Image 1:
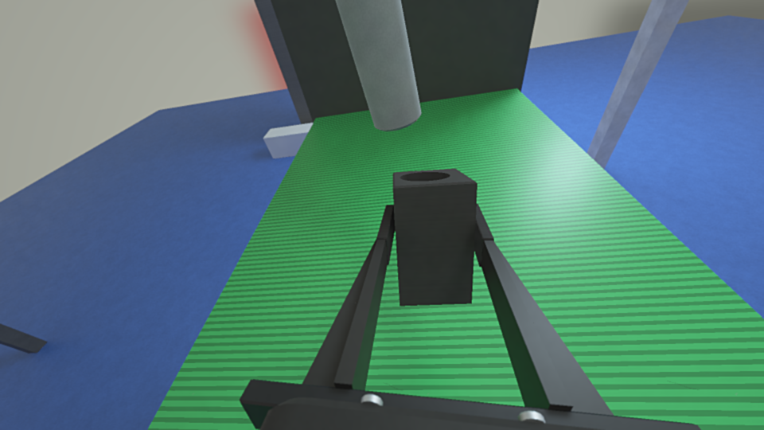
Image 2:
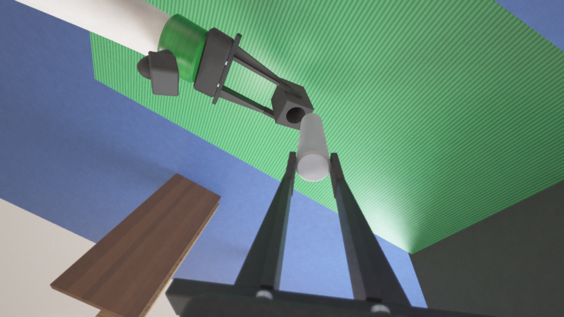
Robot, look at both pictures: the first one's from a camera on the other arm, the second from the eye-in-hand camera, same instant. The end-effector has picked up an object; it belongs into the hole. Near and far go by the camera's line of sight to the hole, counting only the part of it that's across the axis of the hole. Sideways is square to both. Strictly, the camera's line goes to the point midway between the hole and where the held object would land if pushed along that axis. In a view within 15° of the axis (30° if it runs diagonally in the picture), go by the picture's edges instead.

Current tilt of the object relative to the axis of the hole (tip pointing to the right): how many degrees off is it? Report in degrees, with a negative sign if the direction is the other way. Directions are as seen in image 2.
6.9
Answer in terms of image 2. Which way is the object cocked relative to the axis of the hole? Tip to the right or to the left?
Right
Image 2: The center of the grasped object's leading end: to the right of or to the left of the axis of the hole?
Right
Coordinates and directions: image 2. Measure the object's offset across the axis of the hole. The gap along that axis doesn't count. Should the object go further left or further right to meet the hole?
left
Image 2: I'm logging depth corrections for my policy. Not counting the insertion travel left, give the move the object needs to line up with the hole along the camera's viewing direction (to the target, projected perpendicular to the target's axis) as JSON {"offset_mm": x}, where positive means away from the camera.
{"offset_mm": 1.9}
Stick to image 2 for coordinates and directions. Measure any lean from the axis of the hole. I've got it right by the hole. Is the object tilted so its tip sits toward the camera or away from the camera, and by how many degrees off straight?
Tip away from the camera, 23.9°
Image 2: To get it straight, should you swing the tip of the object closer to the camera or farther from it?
closer
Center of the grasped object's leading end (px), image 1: (398, 121)
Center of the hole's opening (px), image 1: (424, 176)
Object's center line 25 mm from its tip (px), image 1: (387, 77)
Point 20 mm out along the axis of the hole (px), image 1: (423, 141)
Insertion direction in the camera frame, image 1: [0.07, 0.95, 0.32]
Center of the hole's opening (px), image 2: (295, 115)
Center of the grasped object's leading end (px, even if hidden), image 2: (311, 122)
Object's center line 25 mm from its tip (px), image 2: (311, 128)
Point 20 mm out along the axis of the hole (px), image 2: (298, 123)
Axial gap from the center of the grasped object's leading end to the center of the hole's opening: 31.8 mm
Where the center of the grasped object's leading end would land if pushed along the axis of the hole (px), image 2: (306, 110)
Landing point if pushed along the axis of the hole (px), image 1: (400, 174)
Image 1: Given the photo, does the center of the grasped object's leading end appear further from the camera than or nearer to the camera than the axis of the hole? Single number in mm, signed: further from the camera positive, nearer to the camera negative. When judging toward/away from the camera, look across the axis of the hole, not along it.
10.0
